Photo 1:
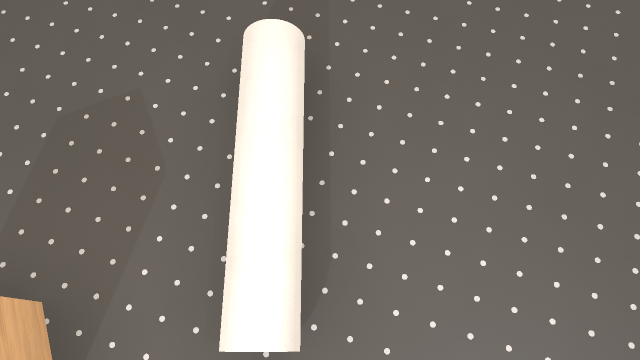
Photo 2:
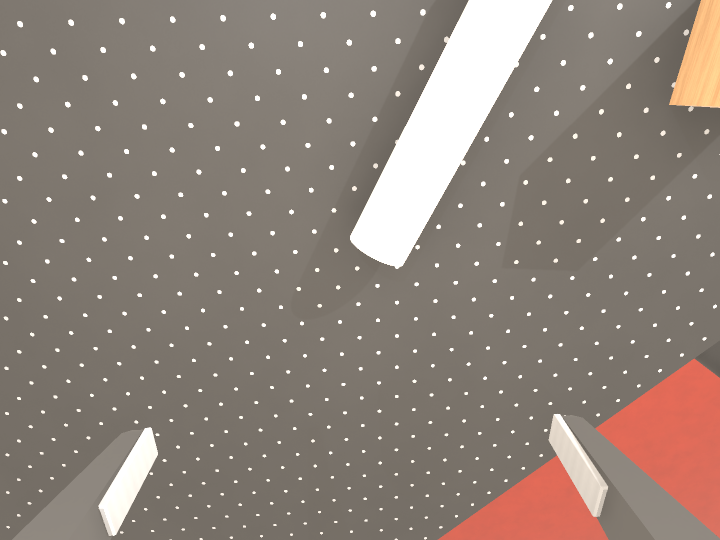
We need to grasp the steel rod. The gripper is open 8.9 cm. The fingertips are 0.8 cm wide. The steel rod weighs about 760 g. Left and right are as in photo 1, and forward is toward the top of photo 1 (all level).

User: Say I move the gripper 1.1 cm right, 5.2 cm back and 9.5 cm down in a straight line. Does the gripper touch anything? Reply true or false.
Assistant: false
